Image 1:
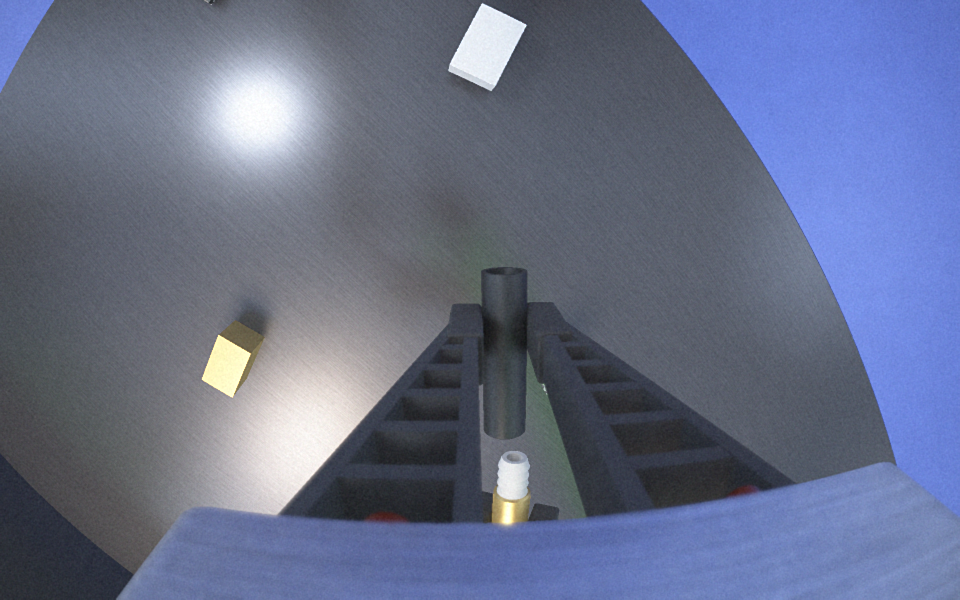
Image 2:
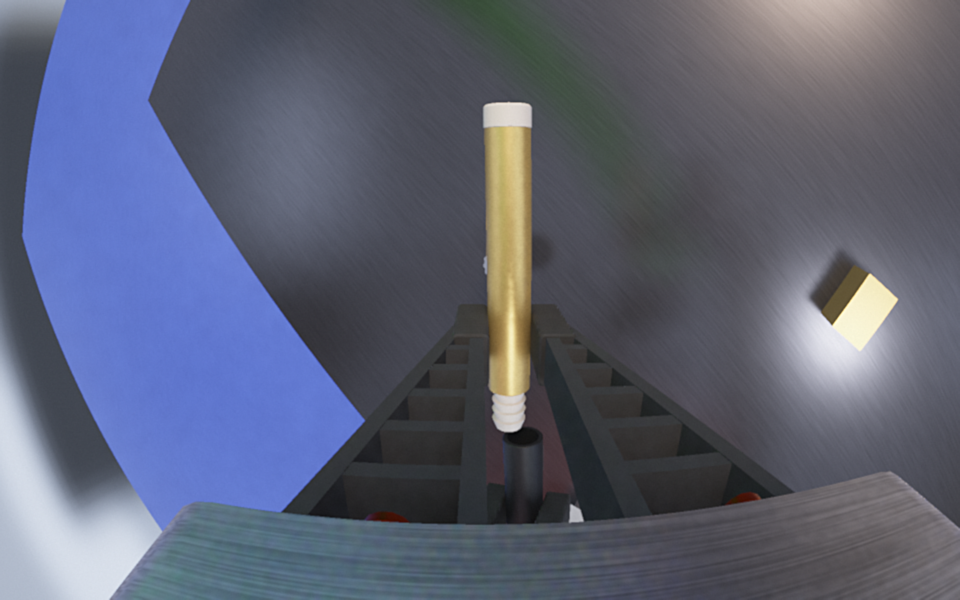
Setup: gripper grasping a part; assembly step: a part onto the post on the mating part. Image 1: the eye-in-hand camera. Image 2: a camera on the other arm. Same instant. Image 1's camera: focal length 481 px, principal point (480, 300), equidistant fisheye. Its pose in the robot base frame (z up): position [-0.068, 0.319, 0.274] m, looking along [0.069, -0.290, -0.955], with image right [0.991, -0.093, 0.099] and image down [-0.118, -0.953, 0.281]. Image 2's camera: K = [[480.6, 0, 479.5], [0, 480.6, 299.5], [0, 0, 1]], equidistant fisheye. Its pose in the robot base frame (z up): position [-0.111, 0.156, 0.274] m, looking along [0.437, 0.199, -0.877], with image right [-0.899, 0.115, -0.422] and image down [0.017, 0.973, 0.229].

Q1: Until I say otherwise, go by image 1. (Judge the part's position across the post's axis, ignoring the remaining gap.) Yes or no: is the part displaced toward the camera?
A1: No

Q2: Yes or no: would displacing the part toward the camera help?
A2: Yes

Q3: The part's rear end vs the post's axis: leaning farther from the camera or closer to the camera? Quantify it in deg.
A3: 0°

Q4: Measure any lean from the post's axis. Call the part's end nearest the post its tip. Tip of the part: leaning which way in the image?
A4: Right

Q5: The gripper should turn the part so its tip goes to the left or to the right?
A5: So the tip goes to the left.
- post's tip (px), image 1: (514, 457)
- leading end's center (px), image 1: (504, 429)
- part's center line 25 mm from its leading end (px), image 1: (504, 359)
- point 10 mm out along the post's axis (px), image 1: (516, 431)
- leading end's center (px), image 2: (522, 436)
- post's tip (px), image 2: (508, 425)
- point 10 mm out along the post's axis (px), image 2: (508, 450)
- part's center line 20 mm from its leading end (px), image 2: (523, 482)
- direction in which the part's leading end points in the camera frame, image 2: [-0.06, -0.96, -0.28]
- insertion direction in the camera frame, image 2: [-0.02, -0.96, -0.29]
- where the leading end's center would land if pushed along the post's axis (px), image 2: (523, 417)
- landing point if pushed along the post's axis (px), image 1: (503, 448)
